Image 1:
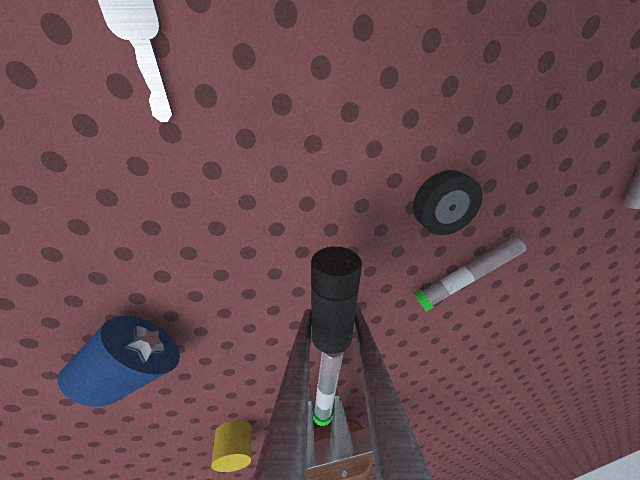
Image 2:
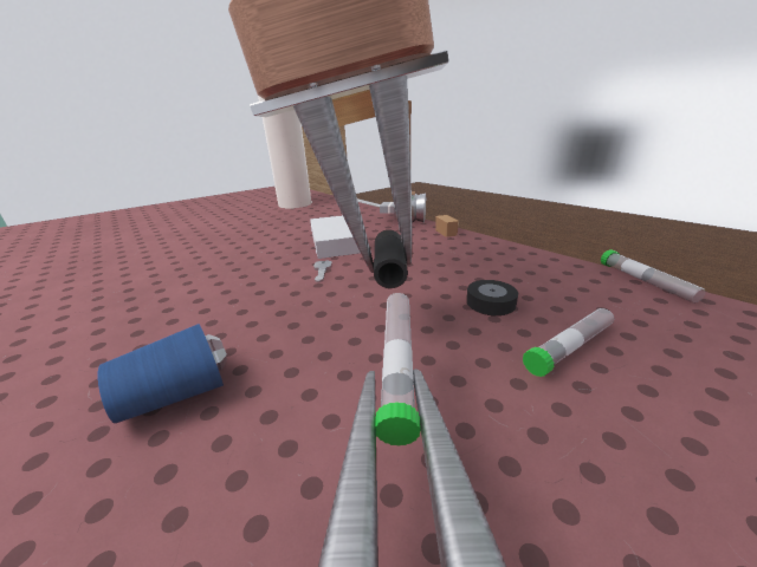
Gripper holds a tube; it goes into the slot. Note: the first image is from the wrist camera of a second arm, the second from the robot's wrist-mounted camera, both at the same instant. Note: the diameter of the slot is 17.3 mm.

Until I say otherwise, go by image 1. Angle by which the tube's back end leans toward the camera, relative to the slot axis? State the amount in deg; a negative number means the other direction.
+1

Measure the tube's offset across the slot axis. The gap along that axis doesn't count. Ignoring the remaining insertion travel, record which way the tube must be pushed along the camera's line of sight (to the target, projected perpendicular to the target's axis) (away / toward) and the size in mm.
Toward, 8 mm

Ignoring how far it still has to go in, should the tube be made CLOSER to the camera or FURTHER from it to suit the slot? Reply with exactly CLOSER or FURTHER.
CLOSER

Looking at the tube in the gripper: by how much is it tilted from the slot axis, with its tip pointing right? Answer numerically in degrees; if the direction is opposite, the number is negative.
+3

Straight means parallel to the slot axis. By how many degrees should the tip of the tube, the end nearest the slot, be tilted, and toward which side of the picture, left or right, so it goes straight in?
3° to the left
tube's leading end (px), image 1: (333, 348)
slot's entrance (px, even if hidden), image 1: (331, 336)
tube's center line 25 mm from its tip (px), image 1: (329, 370)
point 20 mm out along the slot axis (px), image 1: (330, 356)
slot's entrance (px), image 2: (390, 274)
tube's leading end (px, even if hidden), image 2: (398, 301)
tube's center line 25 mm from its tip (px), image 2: (398, 325)
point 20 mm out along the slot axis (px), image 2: (391, 289)
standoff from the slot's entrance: 24 mm
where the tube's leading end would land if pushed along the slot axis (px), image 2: (396, 283)
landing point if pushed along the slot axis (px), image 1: (334, 325)
